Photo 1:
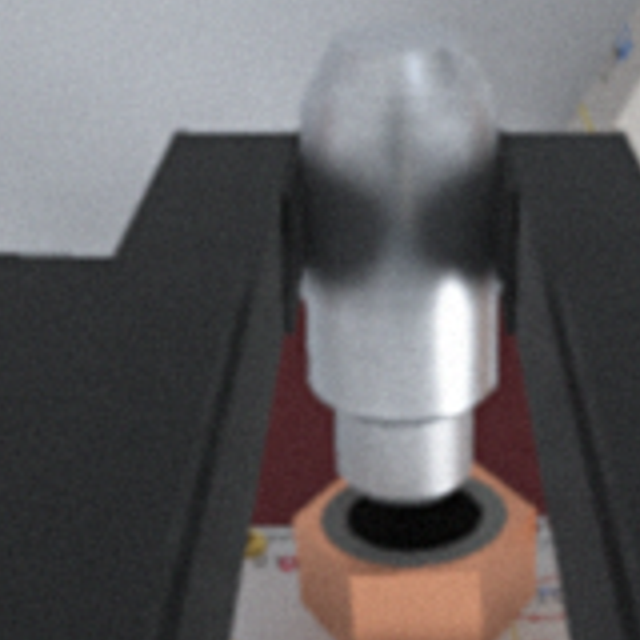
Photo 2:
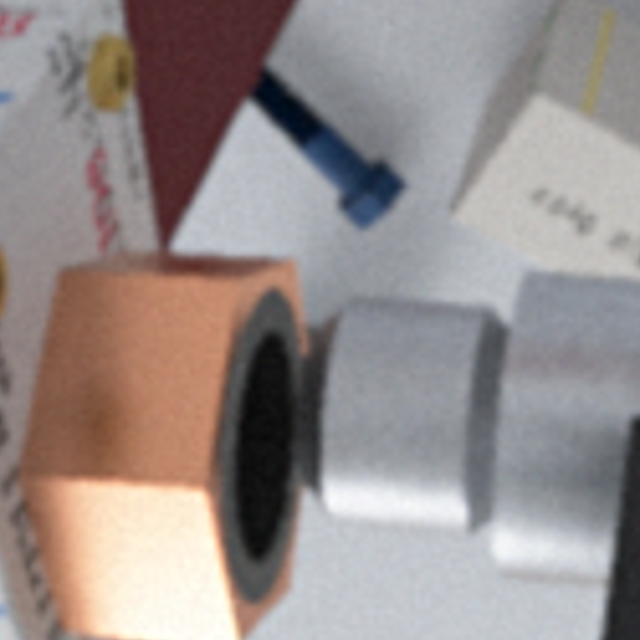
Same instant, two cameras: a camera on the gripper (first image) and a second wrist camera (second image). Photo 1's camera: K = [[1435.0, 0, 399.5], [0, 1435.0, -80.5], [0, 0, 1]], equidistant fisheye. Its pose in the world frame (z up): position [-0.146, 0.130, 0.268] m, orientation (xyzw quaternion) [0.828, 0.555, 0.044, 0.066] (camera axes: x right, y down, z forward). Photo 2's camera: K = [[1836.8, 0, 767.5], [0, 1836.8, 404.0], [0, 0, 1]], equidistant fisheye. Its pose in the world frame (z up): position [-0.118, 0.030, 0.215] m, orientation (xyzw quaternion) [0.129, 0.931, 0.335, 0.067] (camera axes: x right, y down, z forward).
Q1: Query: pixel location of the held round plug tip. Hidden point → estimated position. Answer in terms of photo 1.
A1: (405, 480)

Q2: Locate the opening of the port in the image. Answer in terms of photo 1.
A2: (414, 515)

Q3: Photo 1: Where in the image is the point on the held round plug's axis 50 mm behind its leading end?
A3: (397, 68)

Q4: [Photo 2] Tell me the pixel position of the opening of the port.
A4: (265, 446)

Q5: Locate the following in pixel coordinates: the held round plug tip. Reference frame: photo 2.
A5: (315, 406)

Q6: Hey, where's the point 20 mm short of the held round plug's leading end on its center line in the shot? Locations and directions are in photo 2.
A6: (604, 431)

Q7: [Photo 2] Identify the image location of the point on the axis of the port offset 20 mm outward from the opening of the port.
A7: (557, 467)

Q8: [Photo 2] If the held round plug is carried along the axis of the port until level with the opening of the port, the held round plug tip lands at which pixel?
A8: (276, 403)

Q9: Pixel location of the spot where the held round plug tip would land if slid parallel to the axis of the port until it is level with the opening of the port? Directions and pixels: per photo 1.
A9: (406, 499)

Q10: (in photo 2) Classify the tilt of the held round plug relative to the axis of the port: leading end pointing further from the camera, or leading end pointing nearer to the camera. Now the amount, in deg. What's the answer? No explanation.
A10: Nearer, 1°

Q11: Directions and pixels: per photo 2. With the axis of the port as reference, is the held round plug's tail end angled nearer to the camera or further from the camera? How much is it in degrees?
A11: Further, 1°

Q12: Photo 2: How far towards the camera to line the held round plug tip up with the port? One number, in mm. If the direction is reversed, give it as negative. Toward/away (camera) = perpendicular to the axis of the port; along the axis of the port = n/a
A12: 2.0

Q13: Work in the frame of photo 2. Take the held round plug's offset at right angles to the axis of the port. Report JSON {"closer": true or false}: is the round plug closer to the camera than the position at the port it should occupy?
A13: {"closer": false}

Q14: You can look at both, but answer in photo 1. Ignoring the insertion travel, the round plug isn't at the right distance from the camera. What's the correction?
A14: Bring it closer to the camera.

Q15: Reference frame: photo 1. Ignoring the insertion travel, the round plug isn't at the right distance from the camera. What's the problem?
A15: It's too far from the camera.
